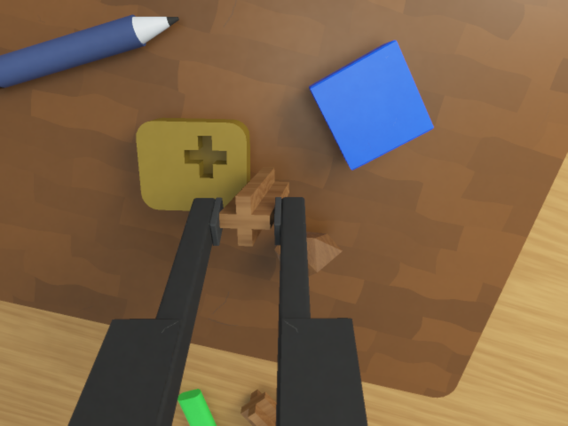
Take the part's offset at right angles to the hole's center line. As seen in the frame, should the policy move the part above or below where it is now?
Above

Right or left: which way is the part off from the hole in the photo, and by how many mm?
Right, 30 mm

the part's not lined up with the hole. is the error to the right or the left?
to the right

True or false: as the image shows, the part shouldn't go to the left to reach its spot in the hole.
False

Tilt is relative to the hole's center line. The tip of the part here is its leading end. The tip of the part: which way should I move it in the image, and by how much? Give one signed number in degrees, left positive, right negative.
7.2°

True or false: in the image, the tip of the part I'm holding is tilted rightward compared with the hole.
True
